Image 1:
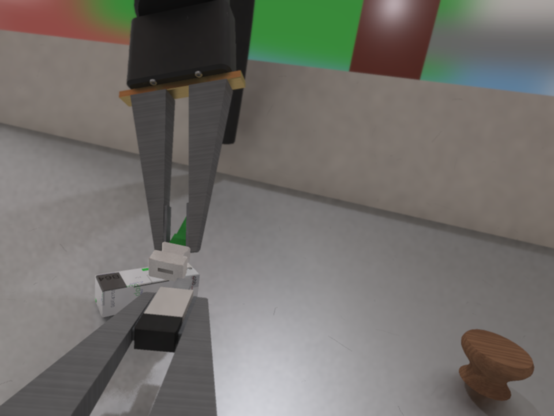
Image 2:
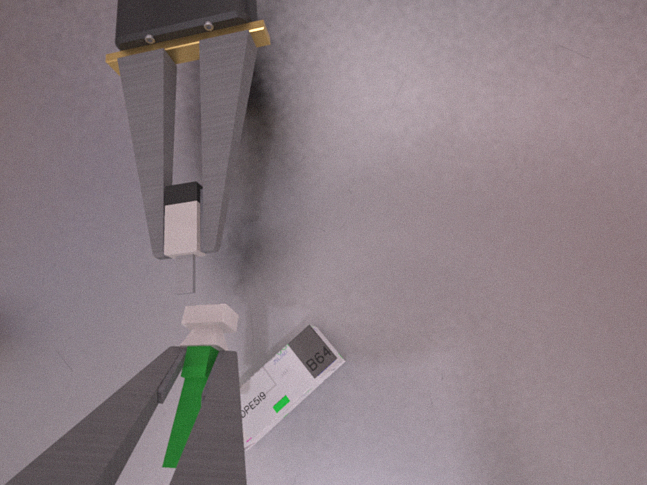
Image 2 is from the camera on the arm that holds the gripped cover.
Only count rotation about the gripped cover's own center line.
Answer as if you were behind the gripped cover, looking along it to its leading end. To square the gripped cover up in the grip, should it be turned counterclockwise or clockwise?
clockwise

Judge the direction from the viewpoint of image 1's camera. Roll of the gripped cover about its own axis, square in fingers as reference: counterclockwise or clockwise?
clockwise
